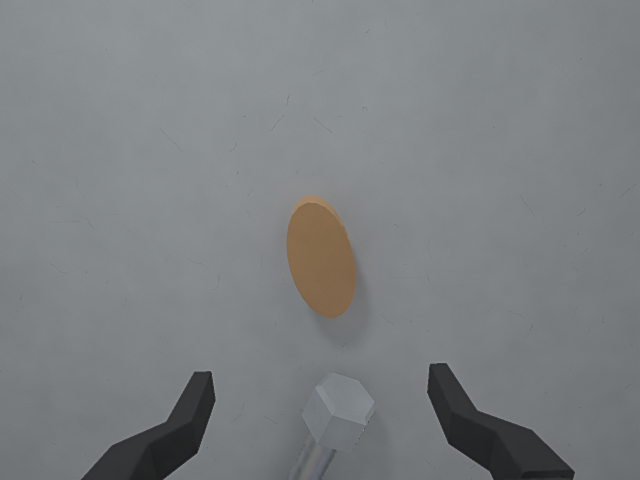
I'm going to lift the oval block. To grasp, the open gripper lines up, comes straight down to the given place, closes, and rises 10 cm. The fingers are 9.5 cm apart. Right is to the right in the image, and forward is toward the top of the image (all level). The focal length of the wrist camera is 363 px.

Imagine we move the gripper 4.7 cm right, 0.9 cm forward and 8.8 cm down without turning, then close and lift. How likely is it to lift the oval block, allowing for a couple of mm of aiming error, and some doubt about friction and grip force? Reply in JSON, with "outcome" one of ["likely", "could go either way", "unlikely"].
{"outcome": "unlikely"}
